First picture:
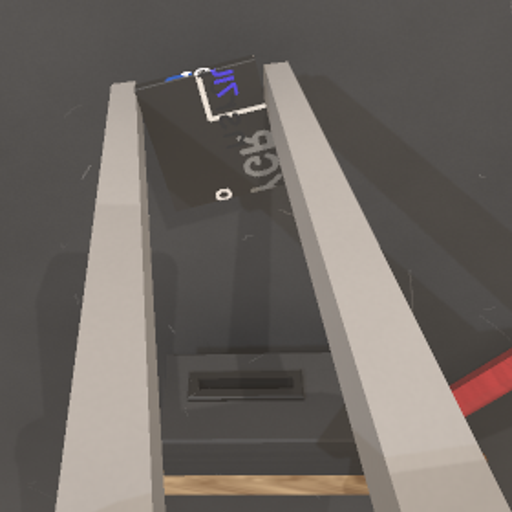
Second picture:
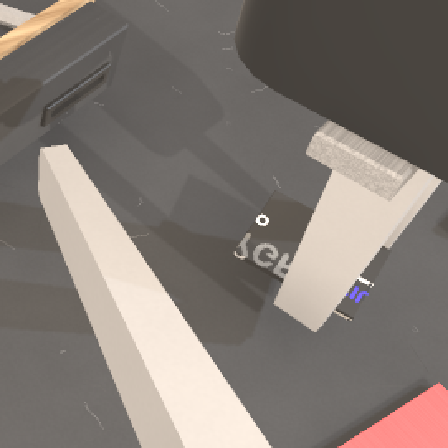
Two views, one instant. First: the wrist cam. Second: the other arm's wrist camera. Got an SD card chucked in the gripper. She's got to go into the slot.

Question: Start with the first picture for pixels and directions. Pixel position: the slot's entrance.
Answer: (245, 383)
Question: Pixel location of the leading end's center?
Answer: (229, 195)
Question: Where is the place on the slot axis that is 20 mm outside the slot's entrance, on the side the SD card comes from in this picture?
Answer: (241, 333)
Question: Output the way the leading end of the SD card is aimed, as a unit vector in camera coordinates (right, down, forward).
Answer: [0.23, 0.81, 0.53]
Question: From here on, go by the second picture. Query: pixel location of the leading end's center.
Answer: (254, 221)
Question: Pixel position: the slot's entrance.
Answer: (78, 95)
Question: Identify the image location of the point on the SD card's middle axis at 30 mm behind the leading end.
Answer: (364, 281)
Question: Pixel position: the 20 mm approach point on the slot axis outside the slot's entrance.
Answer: (130, 130)
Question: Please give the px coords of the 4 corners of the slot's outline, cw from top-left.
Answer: (52, 111), (105, 73), (103, 80), (50, 118)
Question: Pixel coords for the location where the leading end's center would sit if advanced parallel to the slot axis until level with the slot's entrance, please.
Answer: (77, 100)
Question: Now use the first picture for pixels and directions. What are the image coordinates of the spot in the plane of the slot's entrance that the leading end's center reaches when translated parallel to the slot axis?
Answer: (244, 376)
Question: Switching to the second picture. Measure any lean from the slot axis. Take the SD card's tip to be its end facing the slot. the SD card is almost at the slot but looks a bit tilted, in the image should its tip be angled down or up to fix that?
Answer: its tip should be angled up.
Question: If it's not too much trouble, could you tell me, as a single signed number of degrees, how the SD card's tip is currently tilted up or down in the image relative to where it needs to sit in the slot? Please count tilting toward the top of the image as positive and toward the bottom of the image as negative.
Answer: -6°
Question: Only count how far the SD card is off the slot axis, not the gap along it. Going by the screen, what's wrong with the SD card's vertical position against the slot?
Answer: It's low
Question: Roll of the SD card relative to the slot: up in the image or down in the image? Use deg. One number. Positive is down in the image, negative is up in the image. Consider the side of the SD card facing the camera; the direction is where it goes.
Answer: 8
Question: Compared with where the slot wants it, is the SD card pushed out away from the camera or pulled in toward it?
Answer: Pushed out
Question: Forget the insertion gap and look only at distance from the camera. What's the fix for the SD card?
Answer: Move it toward the camera.
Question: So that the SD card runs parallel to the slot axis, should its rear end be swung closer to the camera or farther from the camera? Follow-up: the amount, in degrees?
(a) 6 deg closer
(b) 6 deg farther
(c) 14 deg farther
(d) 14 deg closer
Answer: a
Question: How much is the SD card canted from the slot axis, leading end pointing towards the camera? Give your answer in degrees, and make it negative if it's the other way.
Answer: 6
